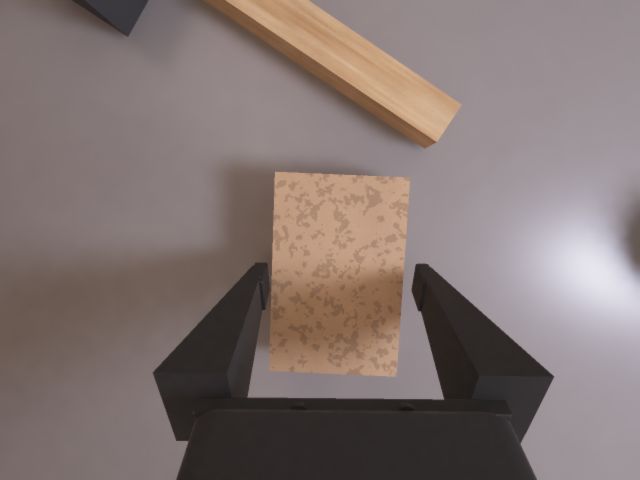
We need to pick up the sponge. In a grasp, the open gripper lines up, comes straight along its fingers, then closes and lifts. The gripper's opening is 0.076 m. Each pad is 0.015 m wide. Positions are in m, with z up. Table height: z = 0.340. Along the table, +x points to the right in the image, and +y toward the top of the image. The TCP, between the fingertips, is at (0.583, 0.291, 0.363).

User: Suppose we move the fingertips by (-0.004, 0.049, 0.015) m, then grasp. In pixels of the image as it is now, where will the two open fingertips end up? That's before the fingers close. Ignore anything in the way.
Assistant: (254, 180) and (415, 181)

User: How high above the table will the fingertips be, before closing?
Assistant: 0.038 m

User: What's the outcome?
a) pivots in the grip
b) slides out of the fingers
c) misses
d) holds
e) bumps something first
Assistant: c
